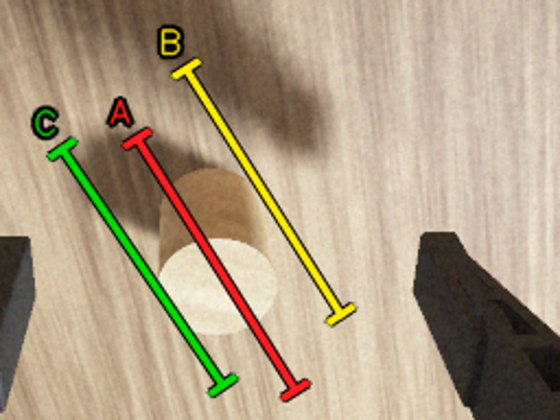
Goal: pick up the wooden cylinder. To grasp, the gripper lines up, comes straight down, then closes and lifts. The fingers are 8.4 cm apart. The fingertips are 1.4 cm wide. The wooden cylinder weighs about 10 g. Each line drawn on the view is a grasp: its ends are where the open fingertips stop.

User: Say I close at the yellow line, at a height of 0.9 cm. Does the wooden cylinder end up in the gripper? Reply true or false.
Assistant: false
